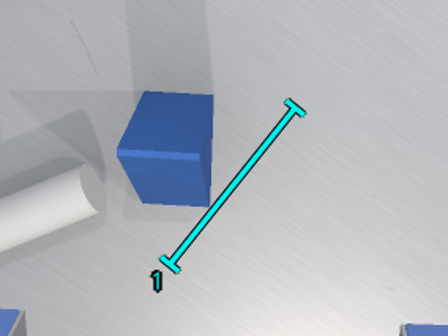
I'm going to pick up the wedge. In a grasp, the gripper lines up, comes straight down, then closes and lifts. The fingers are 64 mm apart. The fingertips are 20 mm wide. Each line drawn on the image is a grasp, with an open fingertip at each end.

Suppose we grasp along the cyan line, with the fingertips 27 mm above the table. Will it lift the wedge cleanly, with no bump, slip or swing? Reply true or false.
false
